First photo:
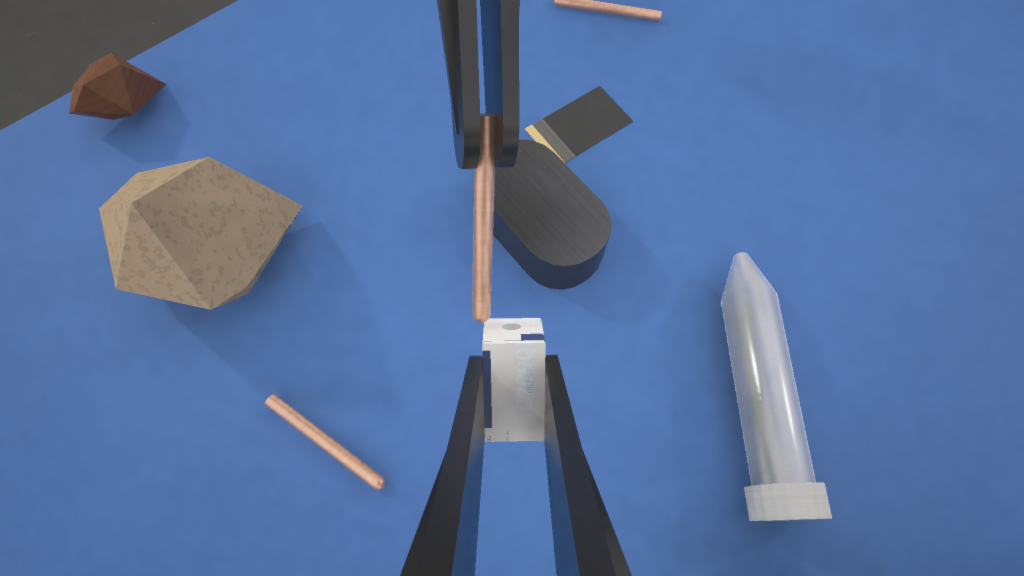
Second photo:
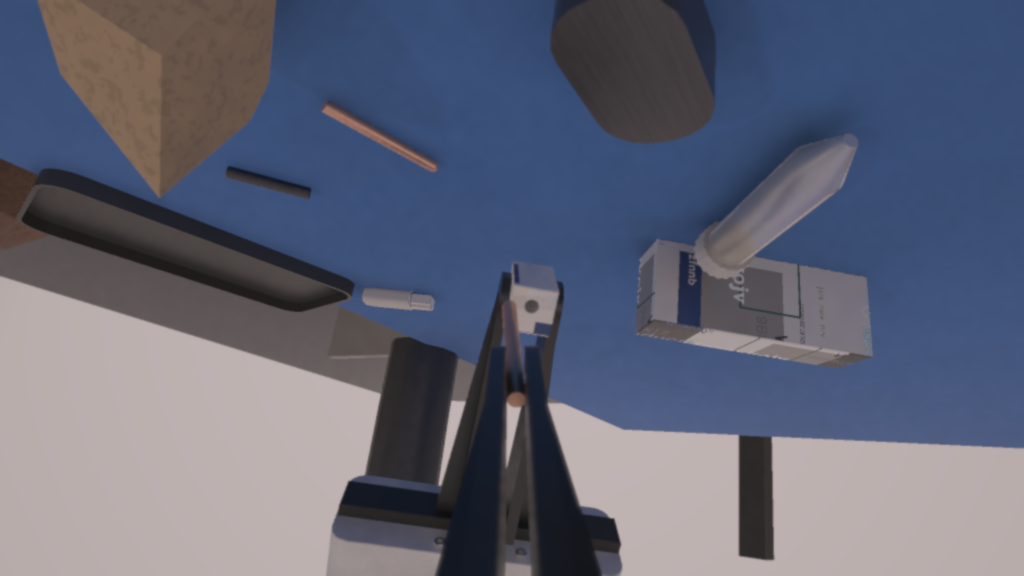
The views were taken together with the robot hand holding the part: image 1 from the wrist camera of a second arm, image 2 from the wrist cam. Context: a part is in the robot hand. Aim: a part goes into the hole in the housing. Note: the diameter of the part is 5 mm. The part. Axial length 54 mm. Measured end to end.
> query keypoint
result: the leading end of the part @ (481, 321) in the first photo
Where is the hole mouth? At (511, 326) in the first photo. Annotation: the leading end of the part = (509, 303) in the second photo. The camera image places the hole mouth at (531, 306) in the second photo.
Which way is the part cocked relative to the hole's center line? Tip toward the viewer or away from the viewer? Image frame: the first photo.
Away
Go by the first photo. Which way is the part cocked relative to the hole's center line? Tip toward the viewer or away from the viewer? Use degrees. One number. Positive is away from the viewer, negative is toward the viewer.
7
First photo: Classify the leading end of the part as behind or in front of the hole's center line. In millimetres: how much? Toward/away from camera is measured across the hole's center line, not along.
0.4 mm behind
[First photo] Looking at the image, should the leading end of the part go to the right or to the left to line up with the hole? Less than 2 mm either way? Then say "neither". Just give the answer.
Right
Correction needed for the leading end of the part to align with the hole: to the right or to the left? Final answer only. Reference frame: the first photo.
Right
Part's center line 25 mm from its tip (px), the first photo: (483, 233)
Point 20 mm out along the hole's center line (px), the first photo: (510, 254)
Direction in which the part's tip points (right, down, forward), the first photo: [-0.05, 0.92, 0.40]
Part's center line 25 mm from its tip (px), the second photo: (512, 342)
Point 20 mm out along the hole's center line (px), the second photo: (534, 329)
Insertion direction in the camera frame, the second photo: [-0.03, -0.34, 0.94]
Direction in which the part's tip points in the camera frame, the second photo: [-0.06, -0.45, 0.89]
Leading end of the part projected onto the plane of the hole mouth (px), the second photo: (509, 302)
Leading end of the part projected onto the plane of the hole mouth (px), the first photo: (481, 326)
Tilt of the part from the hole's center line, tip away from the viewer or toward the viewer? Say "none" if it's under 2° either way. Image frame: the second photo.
Toward
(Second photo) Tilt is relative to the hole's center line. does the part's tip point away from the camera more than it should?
no
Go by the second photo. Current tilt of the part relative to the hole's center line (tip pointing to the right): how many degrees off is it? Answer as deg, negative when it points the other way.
-1
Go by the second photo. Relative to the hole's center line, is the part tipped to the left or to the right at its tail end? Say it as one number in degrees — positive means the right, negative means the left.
1
